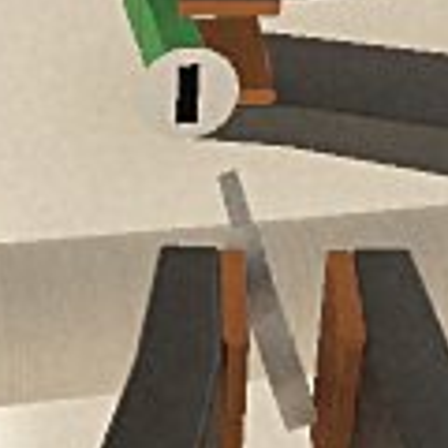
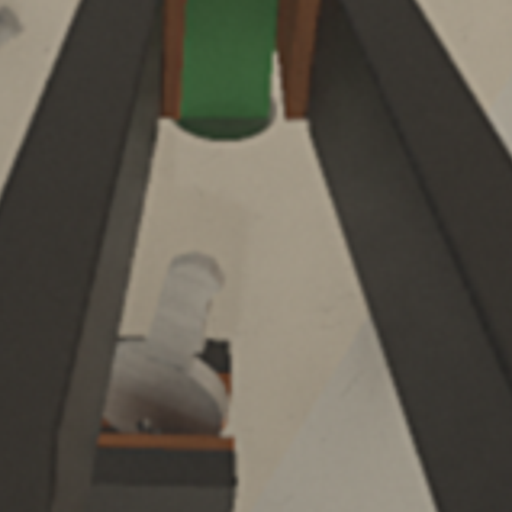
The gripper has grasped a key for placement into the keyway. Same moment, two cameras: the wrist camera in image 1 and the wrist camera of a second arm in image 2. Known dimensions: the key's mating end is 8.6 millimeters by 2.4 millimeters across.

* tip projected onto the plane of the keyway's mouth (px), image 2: [211, 108]
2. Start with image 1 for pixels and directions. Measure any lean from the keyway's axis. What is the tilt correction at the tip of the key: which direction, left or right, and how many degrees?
Left, 2°
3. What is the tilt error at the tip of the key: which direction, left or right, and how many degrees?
Right, 2°
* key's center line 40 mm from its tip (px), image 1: [280, 358]
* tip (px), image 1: [234, 192]
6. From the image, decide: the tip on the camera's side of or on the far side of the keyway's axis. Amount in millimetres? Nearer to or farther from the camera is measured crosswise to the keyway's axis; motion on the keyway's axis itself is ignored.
camera's side, 1.0 mm
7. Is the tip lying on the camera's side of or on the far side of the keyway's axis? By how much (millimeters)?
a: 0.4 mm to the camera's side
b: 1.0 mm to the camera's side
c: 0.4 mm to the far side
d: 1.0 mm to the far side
b
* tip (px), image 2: [203, 260]
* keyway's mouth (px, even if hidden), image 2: [221, 105]
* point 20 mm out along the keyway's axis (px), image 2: [214, 220]
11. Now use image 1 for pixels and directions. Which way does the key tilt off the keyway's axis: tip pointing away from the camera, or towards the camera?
away
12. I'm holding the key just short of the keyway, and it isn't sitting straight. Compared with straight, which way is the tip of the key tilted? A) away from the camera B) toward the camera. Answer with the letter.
A
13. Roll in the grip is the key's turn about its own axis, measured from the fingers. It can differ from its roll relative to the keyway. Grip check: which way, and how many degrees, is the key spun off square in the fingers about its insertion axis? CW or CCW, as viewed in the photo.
CCW 19°
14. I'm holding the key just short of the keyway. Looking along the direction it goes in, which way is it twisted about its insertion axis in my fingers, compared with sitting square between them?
Counterclockwise
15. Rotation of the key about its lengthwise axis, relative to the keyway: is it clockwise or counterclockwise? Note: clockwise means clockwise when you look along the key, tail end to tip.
counterclockwise
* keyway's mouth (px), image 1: [187, 94]
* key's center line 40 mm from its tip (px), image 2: [151, 420]
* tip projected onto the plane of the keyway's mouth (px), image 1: [192, 85]
